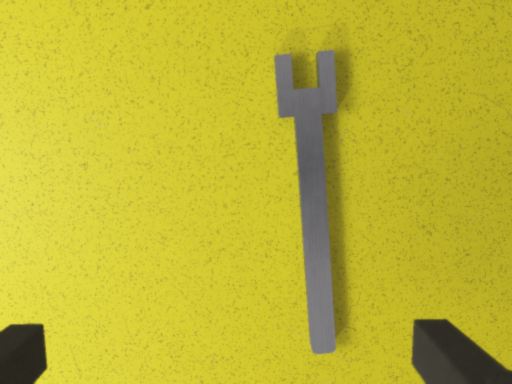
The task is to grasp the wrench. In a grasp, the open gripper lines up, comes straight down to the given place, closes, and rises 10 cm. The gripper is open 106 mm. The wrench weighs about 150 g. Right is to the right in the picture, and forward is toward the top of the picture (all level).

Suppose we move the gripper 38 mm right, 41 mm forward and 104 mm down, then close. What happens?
It's held firmly, and lifts cleanly.

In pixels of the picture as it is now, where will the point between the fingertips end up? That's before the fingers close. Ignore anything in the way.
(311, 170)

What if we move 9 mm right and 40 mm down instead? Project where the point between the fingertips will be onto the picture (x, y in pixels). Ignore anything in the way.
(258, 291)

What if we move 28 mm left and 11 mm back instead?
(135, 378)

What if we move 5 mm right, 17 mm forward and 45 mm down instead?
(247, 246)

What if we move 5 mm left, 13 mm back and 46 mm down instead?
(223, 317)
